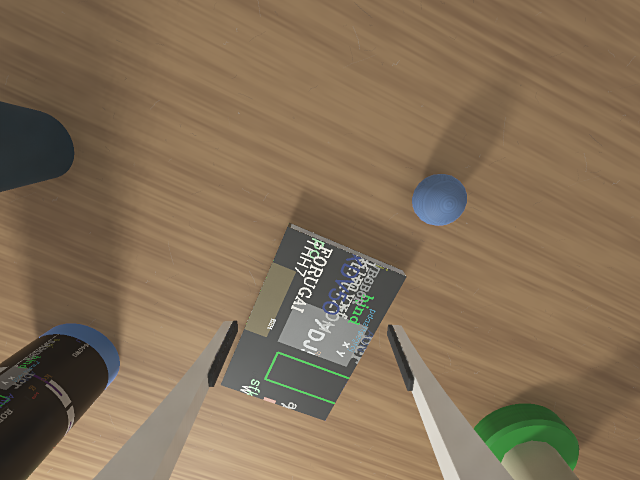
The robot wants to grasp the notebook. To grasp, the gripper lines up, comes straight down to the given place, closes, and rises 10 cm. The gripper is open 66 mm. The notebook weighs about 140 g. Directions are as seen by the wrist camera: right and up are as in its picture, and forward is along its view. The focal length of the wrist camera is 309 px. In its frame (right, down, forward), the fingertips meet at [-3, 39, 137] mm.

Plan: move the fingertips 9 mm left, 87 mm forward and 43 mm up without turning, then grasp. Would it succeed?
No.

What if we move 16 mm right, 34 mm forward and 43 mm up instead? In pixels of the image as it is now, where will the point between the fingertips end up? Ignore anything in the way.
[342, 231]

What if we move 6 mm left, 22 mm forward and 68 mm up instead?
[302, 182]
